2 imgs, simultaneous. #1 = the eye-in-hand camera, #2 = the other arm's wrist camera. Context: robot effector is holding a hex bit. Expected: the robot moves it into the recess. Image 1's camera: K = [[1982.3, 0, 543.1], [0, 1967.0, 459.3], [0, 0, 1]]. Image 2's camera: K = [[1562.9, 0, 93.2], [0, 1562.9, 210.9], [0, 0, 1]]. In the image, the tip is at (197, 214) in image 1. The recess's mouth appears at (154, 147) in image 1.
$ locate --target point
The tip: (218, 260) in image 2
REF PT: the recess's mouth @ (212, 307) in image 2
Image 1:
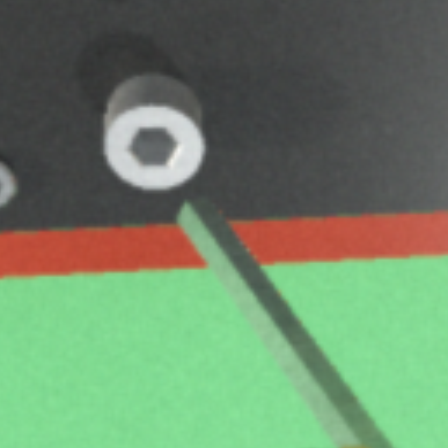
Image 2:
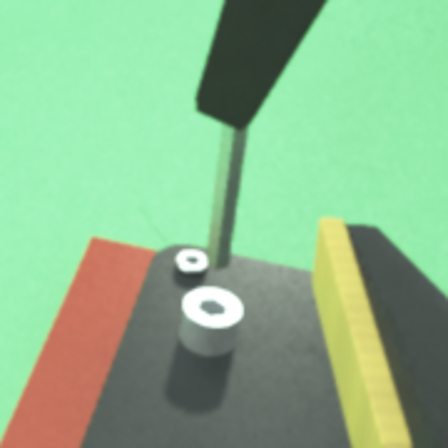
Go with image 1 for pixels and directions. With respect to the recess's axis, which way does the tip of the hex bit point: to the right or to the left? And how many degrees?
left, 19.1 degrees

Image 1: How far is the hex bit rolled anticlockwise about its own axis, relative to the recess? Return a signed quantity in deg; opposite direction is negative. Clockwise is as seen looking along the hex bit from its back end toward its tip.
-0.4

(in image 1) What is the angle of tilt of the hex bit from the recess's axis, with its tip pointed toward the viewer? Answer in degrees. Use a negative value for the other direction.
-2.3

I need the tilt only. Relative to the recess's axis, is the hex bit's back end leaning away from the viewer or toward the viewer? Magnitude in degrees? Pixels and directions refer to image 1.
toward, 2.3 degrees
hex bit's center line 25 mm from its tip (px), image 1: (332, 402)
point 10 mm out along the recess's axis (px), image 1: (153, 218)
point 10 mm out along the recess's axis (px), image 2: (223, 243)
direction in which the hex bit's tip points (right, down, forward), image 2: [-0.01, 0.58, 0.82]
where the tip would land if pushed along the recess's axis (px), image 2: (207, 322)
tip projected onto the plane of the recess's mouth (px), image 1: (195, 146)

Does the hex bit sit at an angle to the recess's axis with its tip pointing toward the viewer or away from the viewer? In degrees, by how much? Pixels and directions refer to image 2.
away, 19.2 degrees

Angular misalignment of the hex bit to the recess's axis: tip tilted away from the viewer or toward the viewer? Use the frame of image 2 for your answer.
away

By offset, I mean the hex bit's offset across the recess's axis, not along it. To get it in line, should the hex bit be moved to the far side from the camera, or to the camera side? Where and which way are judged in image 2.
To the far side from the camera, 3 mm.
